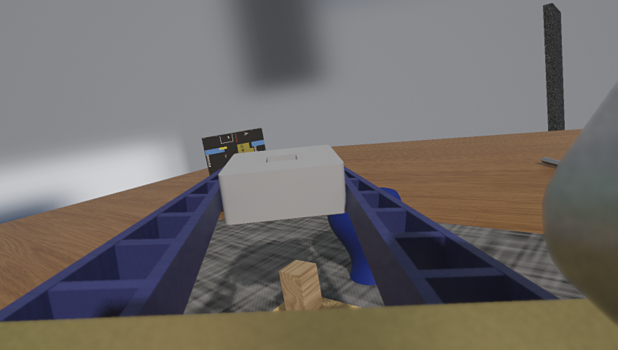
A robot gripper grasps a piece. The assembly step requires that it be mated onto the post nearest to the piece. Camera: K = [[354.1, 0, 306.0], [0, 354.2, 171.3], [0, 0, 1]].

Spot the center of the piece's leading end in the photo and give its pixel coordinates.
(286, 201)

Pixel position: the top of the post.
(297, 267)

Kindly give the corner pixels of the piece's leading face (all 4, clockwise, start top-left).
(239, 191), (331, 182), (347, 213), (224, 226)

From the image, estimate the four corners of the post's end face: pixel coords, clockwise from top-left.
(278, 271), (295, 259), (316, 263), (299, 275)

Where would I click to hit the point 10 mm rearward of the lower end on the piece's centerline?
(283, 176)

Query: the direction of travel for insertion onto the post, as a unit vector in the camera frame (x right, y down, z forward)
[0.16, 0.97, 0.17]

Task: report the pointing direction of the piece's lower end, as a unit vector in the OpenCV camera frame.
[0.09, 0.97, 0.23]

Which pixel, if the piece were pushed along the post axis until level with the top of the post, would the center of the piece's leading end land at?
(297, 267)

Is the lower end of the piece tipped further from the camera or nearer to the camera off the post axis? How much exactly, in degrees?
4° further

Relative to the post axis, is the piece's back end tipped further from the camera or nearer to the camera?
Nearer

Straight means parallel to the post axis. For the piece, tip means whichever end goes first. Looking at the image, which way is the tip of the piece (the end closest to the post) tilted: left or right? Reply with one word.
left

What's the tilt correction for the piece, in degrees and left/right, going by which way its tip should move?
4° right

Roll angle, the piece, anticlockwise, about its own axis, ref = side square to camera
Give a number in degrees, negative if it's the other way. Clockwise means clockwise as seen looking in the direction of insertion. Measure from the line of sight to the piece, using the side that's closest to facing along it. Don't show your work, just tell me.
-1

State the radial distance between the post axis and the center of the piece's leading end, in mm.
0
